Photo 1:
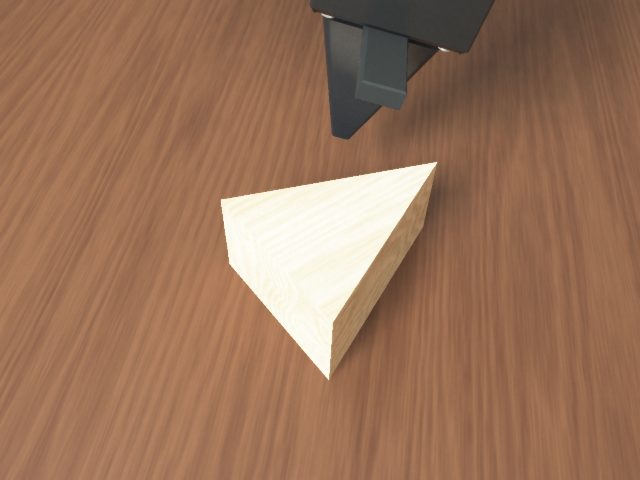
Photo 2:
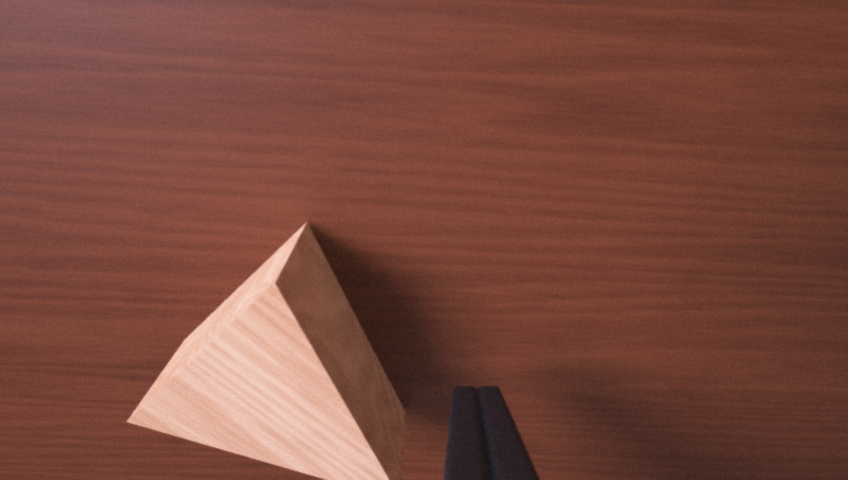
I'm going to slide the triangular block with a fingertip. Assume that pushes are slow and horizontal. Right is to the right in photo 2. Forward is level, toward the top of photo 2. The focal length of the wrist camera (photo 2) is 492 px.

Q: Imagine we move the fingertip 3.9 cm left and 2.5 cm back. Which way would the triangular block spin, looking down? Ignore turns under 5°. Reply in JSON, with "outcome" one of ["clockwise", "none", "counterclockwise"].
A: {"outcome": "clockwise"}
